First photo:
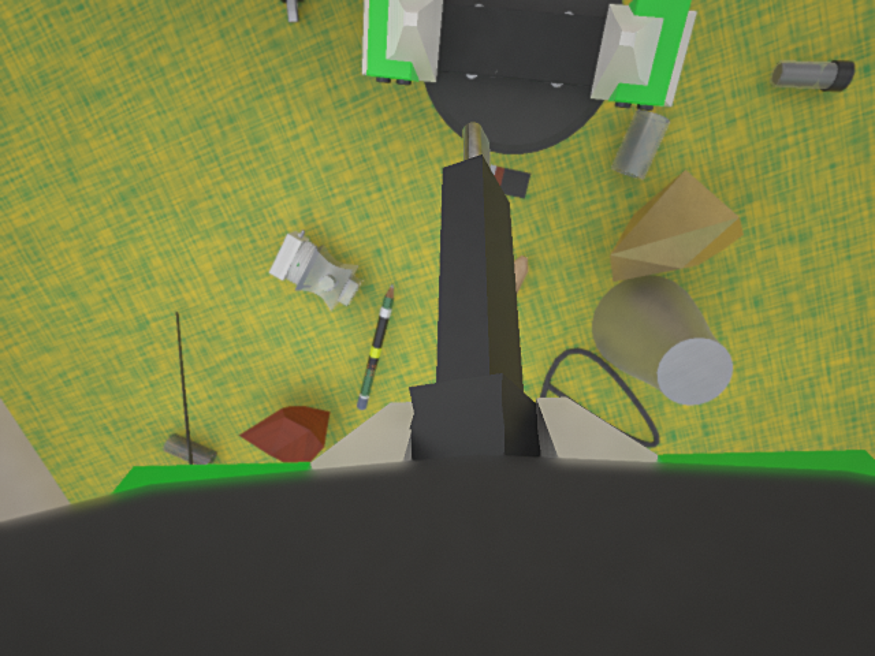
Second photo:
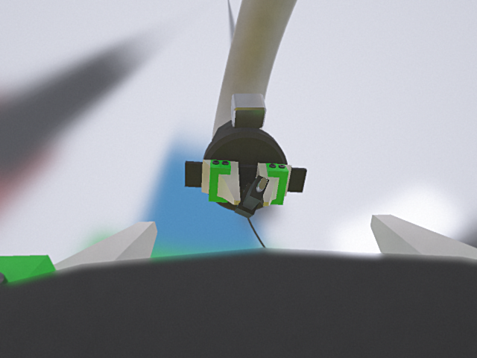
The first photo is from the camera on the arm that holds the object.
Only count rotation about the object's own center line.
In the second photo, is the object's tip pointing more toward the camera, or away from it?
toward
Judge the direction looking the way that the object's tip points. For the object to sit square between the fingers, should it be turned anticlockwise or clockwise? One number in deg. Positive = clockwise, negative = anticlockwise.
21.8
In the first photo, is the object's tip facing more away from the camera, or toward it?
away
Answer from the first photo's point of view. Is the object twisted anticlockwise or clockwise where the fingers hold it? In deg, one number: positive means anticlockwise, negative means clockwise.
21.8
